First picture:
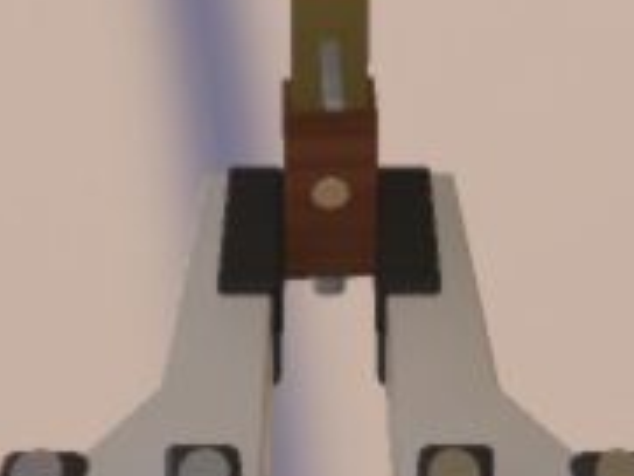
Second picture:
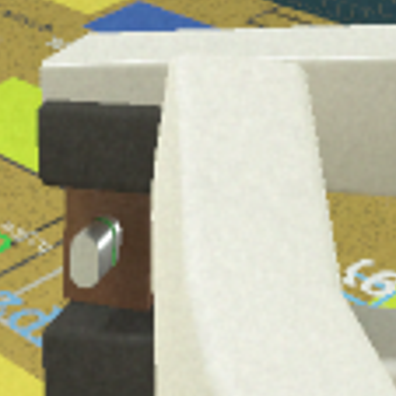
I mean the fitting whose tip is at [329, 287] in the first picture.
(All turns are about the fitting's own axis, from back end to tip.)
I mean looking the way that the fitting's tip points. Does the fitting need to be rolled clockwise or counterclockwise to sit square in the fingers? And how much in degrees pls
Clockwise, 3°

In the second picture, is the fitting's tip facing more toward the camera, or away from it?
Toward
